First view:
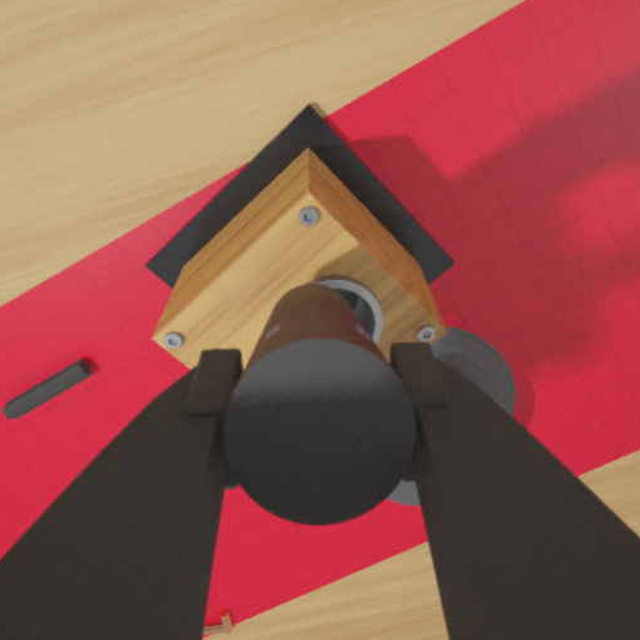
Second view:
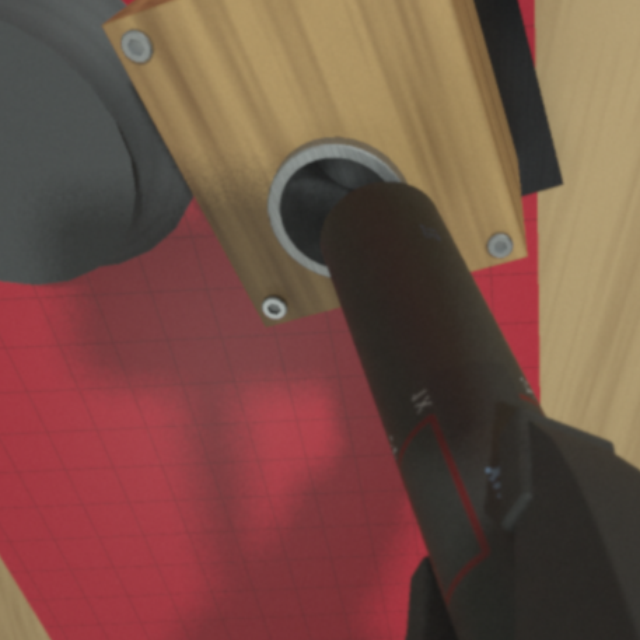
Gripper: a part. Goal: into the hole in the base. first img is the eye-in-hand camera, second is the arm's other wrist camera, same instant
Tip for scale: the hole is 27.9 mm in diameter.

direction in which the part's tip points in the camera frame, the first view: [-0.06, -0.09, 0.99]
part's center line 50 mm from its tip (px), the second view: (451, 395)
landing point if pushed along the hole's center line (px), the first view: (311, 302)
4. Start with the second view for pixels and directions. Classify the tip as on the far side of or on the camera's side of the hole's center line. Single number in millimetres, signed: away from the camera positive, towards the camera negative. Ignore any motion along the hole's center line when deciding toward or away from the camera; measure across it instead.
-6.2
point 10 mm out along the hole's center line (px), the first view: (336, 339)
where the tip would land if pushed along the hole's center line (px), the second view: (388, 204)
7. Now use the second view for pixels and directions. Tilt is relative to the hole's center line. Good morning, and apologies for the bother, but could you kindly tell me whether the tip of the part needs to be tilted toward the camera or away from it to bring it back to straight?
Away
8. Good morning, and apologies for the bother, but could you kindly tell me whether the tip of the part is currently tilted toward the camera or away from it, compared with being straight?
Toward
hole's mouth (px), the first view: (334, 325)
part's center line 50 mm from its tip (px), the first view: (314, 356)
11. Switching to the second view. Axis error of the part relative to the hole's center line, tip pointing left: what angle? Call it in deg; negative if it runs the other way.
20
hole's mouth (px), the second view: (340, 216)
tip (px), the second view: (382, 236)
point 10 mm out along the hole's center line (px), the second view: (334, 235)
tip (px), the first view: (312, 326)
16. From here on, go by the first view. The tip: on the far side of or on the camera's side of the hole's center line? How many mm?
camera's side, 9.1 mm
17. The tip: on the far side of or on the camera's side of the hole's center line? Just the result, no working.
camera's side
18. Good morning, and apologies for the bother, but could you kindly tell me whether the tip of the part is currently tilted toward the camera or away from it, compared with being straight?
Away
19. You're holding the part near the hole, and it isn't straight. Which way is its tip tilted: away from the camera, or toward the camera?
away
